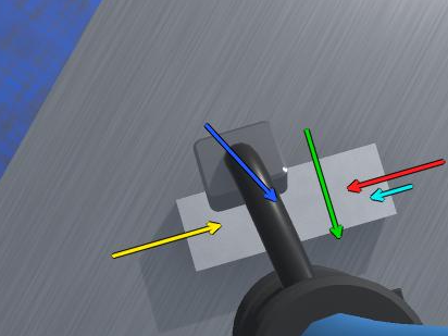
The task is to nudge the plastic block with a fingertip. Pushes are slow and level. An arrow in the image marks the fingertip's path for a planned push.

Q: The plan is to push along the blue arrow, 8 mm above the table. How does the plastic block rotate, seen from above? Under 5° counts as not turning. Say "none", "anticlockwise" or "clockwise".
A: none
